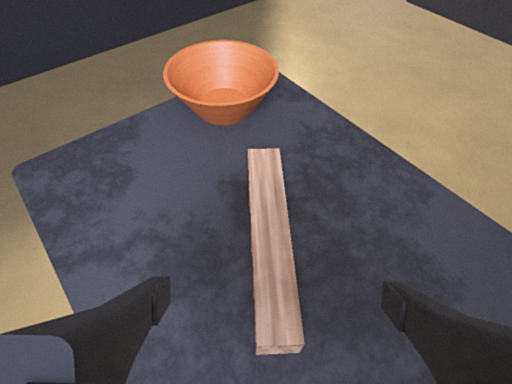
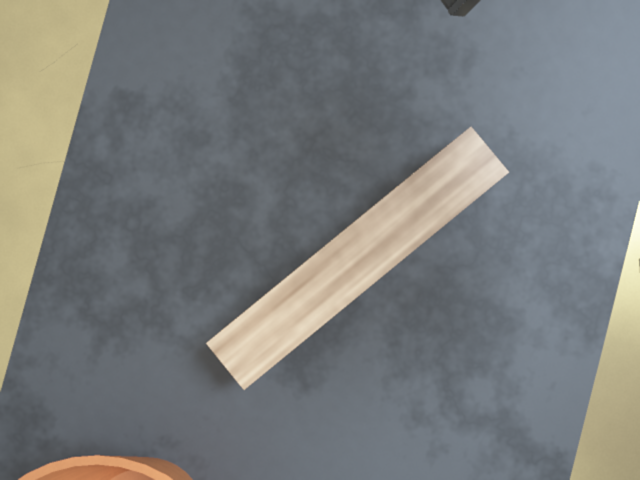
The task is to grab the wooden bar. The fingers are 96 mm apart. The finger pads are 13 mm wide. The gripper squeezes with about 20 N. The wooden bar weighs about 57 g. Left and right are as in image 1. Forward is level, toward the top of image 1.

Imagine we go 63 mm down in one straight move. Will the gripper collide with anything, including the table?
No.
